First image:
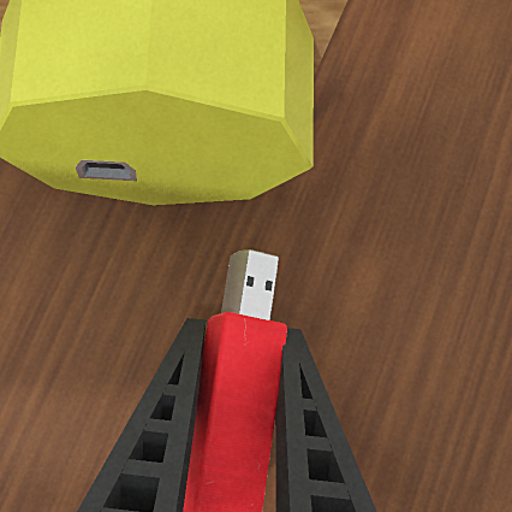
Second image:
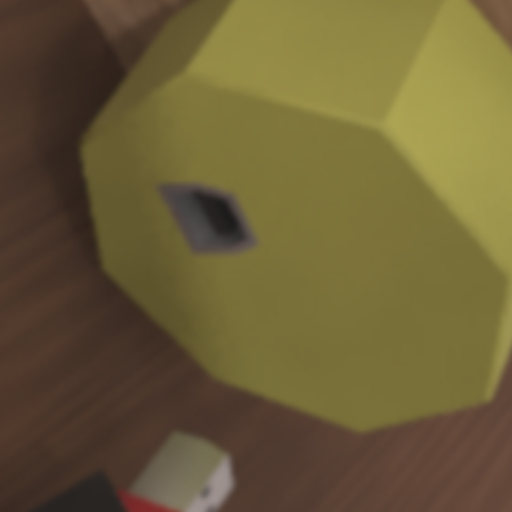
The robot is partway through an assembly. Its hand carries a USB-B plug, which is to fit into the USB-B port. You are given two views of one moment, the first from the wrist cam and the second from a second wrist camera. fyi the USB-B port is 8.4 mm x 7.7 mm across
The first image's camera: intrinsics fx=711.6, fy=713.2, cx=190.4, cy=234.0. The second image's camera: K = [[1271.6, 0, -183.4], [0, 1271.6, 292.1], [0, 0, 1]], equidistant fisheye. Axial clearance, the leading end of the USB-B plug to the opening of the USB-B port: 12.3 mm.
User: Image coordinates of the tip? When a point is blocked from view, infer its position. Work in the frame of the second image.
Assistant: [205, 460]
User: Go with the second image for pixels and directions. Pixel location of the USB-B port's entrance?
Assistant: [210, 219]
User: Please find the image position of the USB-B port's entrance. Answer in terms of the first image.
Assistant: [105, 170]
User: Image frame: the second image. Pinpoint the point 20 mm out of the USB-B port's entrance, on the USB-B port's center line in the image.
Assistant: [126, 351]
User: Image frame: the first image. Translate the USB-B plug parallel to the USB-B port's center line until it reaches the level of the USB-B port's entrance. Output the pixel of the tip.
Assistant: [258, 191]
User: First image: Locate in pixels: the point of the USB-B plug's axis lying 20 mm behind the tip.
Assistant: [240, 364]
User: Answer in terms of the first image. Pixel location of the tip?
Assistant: [257, 255]
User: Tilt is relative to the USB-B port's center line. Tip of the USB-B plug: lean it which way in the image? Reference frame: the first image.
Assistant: Left
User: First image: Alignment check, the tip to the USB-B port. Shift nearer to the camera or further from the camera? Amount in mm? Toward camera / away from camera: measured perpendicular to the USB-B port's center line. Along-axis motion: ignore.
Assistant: 8 mm nearer
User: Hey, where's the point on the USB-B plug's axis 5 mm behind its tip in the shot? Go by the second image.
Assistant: [184, 489]
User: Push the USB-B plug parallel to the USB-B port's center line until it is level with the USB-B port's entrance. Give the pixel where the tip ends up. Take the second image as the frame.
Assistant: [248, 385]
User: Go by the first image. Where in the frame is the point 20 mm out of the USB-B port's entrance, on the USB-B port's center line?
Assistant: [96, 282]
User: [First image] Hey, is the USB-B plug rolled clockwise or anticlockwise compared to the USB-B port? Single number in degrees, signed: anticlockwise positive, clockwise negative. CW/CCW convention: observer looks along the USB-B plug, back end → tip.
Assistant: -13
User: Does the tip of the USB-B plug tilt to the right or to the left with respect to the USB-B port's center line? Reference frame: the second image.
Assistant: Right
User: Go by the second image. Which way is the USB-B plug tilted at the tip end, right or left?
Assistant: Right
